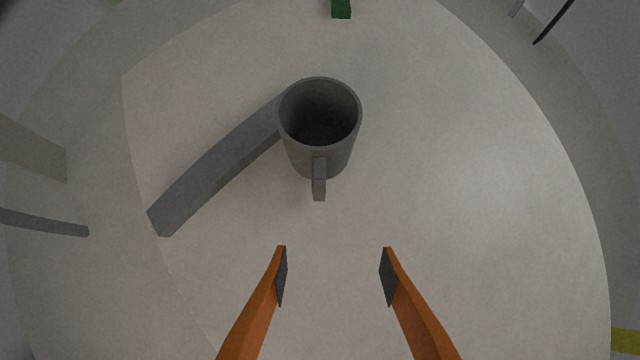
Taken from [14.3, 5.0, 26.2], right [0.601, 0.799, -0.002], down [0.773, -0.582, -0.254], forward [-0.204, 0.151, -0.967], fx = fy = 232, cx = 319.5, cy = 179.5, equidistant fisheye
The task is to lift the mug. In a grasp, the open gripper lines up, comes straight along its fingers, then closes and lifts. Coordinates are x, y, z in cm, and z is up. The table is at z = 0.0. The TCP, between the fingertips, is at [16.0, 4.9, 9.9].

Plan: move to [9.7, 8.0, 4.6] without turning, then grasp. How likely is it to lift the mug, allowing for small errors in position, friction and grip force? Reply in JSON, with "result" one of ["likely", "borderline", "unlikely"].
{"result": "likely"}

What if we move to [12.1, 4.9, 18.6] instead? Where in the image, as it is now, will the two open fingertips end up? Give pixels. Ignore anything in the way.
[195, 186] and [375, 191]

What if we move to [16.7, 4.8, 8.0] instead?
[294, 264] and [378, 265]

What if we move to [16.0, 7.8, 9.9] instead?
[320, 233] and [410, 233]

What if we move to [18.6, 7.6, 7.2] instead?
[337, 260] and [413, 258]
